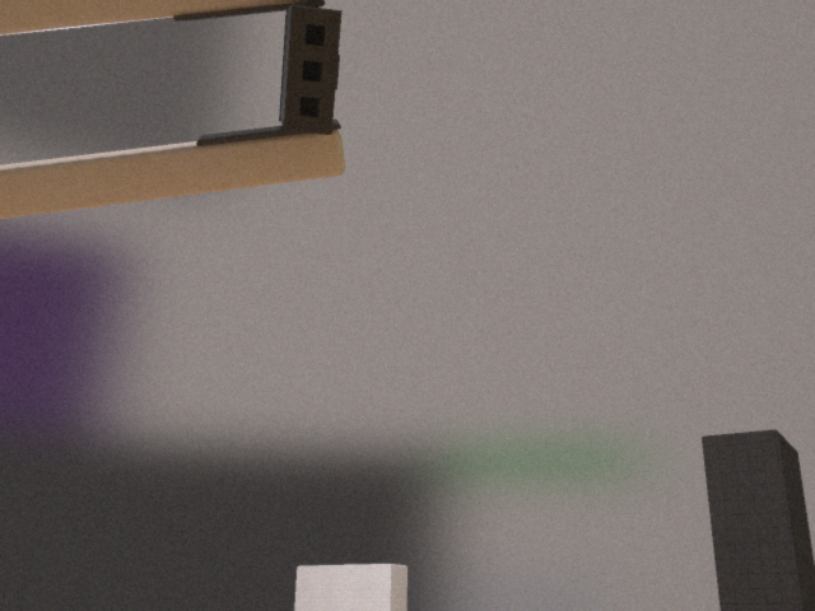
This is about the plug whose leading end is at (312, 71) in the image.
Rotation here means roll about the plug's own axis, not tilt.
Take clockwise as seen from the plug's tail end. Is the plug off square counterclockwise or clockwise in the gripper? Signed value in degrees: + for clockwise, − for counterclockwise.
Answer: -12
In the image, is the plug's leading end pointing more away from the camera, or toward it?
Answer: Toward
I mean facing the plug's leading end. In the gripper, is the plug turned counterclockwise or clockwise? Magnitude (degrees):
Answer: 12 deg clockwise
